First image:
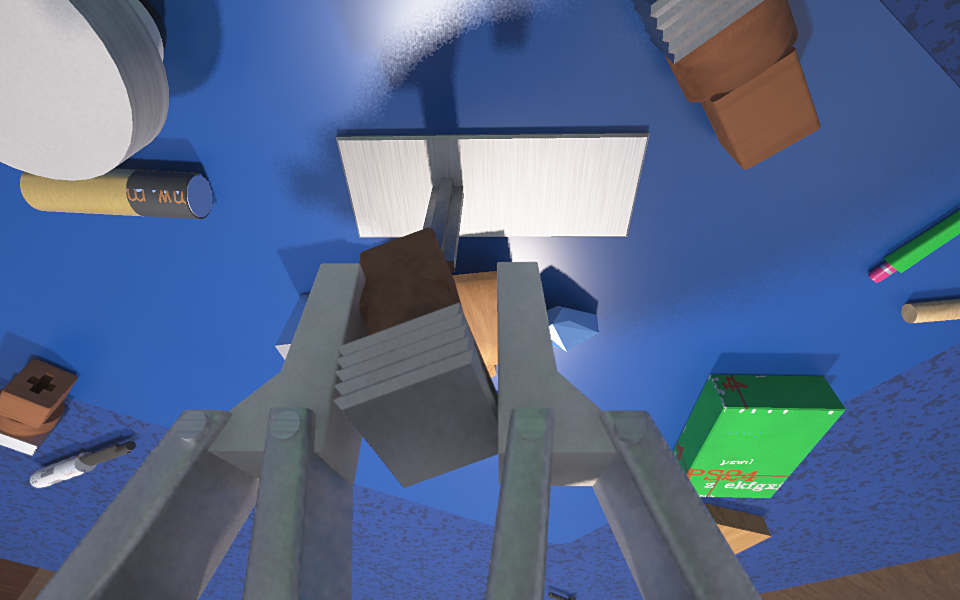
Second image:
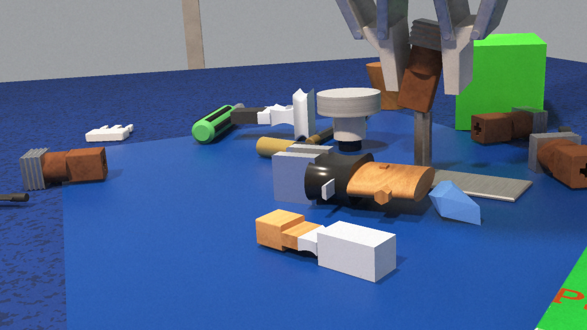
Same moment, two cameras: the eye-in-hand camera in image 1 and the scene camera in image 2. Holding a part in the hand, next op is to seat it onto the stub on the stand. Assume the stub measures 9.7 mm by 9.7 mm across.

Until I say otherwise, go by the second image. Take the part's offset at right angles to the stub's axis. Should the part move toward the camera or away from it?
toward
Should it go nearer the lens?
Yes
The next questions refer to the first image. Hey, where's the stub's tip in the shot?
(435, 266)
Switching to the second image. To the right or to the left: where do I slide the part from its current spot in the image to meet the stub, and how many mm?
To the right, 5.1 mm
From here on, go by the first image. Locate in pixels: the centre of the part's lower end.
(409, 269)
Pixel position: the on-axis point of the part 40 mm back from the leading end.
(427, 389)
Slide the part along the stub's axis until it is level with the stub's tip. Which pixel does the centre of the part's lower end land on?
(410, 263)
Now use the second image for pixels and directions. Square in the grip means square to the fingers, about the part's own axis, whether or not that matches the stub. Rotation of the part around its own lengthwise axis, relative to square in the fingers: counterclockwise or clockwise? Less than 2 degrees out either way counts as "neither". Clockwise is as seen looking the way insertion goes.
counterclockwise
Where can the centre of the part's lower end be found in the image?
(414, 106)
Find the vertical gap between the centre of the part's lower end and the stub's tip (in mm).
2.3 mm
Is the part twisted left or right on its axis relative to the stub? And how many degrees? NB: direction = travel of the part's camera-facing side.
right, 15 degrees
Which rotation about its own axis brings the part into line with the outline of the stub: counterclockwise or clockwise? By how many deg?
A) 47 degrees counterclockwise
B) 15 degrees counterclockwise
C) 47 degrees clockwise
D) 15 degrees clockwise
D
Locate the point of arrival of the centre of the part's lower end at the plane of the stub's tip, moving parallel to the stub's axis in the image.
(414, 110)
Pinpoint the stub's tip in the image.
(423, 111)
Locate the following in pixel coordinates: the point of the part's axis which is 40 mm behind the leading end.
(431, 39)
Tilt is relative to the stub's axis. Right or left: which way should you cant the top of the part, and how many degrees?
Left, 14 degrees
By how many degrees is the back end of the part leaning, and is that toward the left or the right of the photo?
14°, toward the right.
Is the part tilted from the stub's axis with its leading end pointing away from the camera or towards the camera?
away
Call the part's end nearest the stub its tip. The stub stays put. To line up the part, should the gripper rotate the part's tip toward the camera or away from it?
Rotate the tip 2° toward the camera.
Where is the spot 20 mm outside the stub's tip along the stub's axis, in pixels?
(423, 77)
